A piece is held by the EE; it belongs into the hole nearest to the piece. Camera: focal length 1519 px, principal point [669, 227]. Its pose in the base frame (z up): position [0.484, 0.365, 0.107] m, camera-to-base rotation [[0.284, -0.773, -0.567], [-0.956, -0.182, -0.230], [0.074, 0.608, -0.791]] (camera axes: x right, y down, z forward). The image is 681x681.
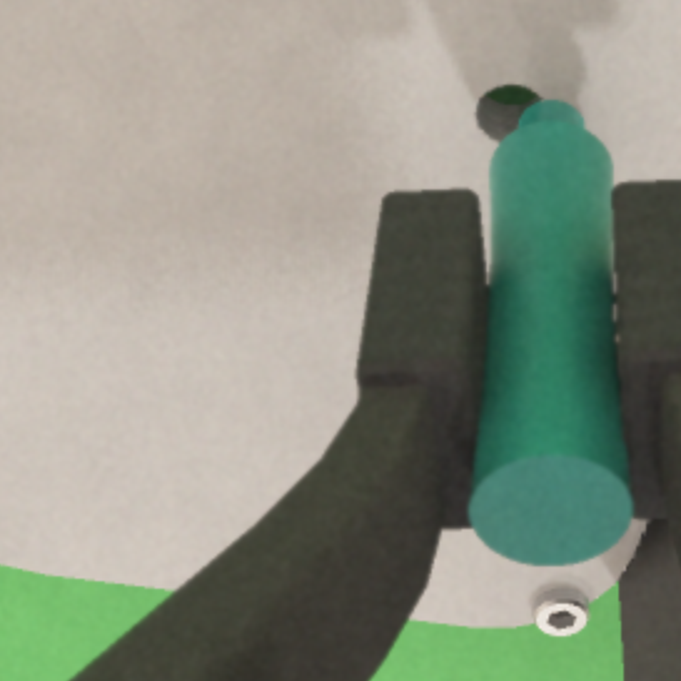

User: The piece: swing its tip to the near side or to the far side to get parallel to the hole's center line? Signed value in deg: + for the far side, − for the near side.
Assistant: -0.3

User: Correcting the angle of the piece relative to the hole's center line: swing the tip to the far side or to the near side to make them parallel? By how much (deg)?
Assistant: Near side, 0.3°

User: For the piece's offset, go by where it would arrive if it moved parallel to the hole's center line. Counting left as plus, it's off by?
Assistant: -3 mm

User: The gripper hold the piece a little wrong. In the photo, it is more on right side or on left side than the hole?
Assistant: Right side

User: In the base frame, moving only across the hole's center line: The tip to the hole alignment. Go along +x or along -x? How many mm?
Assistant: 0 mm

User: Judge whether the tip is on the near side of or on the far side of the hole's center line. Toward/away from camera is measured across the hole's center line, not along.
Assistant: Far side

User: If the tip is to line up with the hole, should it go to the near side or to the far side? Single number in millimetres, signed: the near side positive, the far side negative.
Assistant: 1

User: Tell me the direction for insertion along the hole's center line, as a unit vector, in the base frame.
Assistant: [0.00, 0.00, -1.00]

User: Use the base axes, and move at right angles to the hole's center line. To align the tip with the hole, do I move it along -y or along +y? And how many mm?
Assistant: +y, 3 mm

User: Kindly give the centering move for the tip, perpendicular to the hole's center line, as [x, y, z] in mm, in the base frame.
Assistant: [-0.1, 3.2, 0.0]

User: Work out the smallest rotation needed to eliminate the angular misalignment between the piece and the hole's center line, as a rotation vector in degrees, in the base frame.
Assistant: [1, 0, 0]

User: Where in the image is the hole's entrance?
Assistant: [511, 115]

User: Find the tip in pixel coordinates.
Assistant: [551, 126]

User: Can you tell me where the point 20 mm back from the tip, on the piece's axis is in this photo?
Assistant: [551, 288]

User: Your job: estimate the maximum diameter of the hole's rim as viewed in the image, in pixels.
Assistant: 71 px

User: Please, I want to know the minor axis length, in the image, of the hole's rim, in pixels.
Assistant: 58 px

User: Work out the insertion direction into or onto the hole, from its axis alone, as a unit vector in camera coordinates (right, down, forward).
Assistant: [-0.07, -0.61, 0.79]

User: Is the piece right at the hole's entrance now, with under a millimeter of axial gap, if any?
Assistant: Yes

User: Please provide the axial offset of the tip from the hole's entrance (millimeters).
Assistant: 1 mm

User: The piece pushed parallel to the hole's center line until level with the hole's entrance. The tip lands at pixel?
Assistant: [551, 122]

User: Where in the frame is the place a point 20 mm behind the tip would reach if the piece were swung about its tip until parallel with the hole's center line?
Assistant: [555, 289]
